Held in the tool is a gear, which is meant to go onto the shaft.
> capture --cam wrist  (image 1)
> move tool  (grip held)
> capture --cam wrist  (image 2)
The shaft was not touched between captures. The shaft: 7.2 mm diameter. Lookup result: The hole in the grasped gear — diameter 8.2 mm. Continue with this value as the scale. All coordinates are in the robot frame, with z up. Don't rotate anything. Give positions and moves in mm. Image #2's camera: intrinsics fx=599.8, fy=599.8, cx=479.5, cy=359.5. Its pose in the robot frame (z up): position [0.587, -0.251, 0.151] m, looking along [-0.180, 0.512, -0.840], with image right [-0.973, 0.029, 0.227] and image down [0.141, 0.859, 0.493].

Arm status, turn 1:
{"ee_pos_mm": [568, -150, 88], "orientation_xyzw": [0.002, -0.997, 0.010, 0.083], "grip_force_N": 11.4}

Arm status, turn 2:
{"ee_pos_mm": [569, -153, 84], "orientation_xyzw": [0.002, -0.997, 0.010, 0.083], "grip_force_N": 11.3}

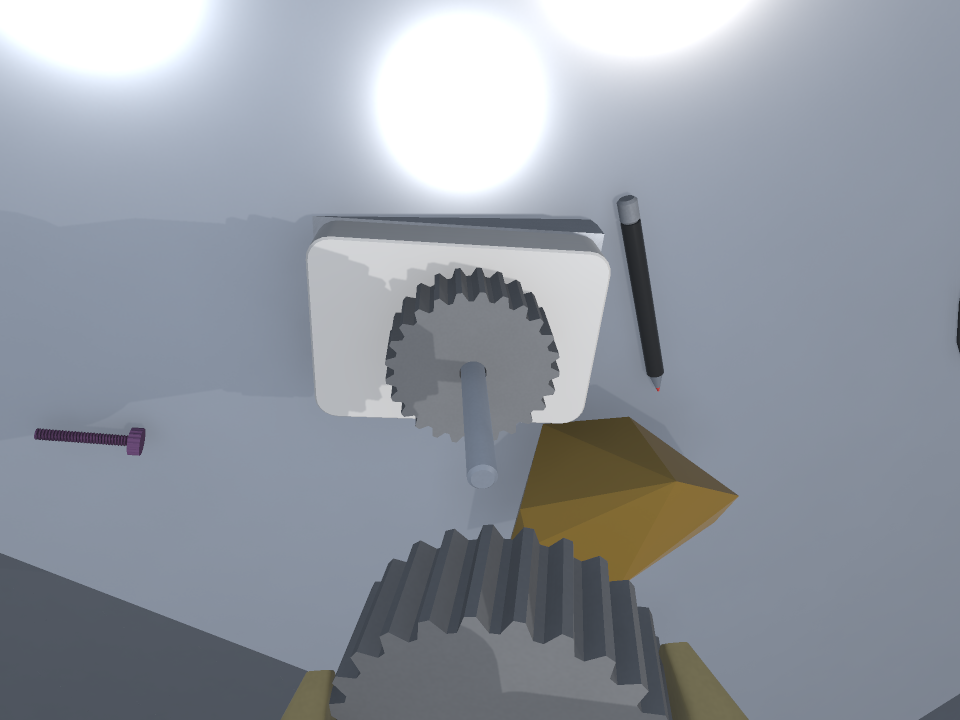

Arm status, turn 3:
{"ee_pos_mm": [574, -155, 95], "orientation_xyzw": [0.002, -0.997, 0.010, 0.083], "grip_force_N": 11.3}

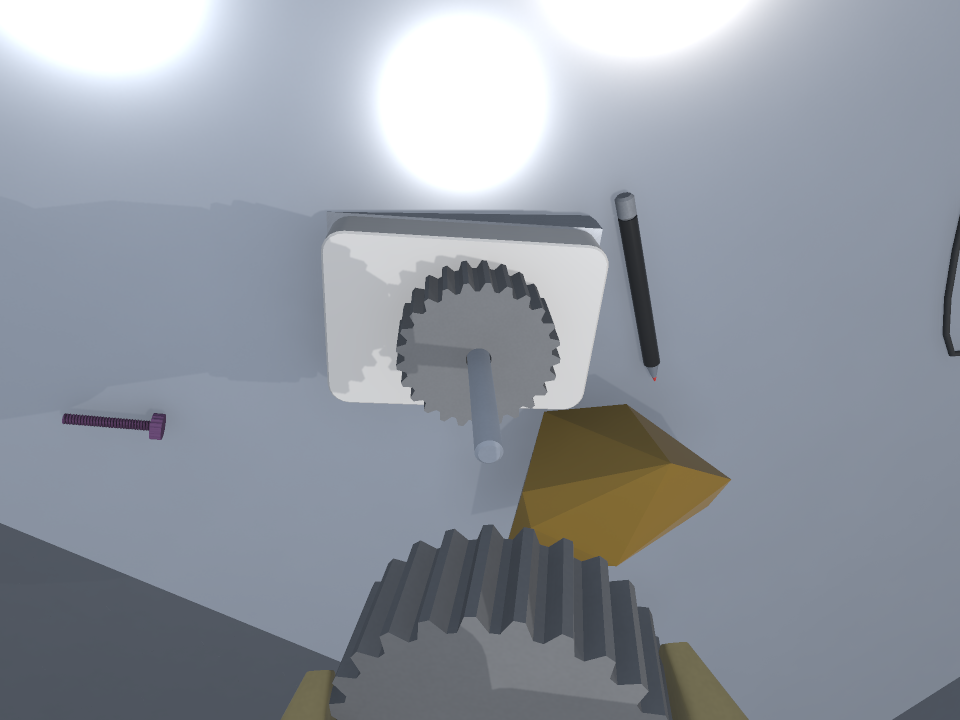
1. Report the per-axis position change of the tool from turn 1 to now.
[6, -5, 7]
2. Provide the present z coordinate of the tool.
95
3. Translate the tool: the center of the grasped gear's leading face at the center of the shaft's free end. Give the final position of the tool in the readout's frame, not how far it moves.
[565, -157, 46]
